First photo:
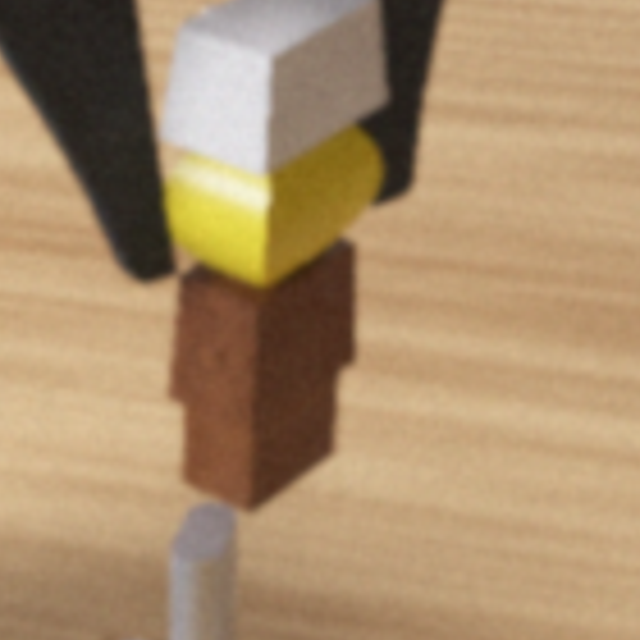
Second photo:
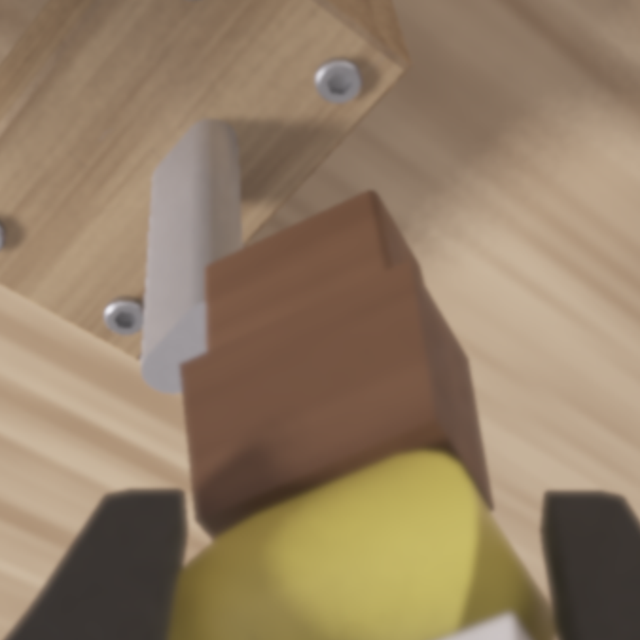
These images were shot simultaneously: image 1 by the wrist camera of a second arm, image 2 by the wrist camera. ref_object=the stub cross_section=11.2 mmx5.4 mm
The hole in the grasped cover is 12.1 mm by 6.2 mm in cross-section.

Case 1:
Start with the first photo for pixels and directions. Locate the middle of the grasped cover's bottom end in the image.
(258, 469)
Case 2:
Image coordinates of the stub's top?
(204, 531)
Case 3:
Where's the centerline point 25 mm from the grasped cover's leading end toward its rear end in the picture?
(267, 267)
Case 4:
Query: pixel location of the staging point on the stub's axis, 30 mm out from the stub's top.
(205, 277)
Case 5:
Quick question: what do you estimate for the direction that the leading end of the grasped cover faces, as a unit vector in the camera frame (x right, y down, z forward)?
[0.04, 0.86, 0.51]
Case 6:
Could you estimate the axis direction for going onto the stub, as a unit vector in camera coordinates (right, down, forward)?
[0.06, 0.88, 0.47]
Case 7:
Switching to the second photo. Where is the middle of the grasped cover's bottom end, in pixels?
(313, 267)
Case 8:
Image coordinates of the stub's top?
(193, 348)
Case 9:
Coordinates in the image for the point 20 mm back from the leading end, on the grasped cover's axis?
(338, 445)
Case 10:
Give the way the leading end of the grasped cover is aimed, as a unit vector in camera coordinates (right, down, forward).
[-0.12, -0.61, 0.79]
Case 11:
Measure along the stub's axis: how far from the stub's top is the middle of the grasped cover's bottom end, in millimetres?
0 mm
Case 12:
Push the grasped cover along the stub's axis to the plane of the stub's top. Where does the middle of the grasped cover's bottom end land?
(313, 264)
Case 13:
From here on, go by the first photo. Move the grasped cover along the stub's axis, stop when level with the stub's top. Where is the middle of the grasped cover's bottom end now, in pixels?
(258, 471)
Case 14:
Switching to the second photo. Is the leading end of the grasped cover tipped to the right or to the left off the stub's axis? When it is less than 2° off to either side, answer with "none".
none
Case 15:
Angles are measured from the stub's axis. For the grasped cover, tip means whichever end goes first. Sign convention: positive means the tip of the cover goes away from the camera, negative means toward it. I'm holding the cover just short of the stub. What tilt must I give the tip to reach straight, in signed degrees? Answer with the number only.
2.4
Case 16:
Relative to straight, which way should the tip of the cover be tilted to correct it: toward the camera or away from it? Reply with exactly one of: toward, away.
away
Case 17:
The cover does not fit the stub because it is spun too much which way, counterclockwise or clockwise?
clockwise
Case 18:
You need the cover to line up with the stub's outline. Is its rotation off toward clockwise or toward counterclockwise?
It's off toward clockwise.
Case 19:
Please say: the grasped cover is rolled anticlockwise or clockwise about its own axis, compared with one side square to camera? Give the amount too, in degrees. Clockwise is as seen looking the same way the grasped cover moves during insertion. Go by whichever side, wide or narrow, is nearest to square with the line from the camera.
20.9° anticlockwise
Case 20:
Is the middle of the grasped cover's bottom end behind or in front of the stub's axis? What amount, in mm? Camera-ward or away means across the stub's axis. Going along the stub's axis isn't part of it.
8 mm in front
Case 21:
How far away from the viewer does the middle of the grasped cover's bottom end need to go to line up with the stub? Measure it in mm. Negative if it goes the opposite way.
8
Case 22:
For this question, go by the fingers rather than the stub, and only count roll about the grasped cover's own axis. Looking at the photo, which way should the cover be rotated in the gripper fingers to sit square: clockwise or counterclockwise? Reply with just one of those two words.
clockwise
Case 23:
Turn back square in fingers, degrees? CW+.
+25.8°
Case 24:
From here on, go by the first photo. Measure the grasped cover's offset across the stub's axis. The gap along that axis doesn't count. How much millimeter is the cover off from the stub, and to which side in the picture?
6 mm to the right
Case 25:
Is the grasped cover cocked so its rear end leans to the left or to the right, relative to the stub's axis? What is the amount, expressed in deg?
1.5° right
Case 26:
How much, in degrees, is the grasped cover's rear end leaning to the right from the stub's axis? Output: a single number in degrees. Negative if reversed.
1.5
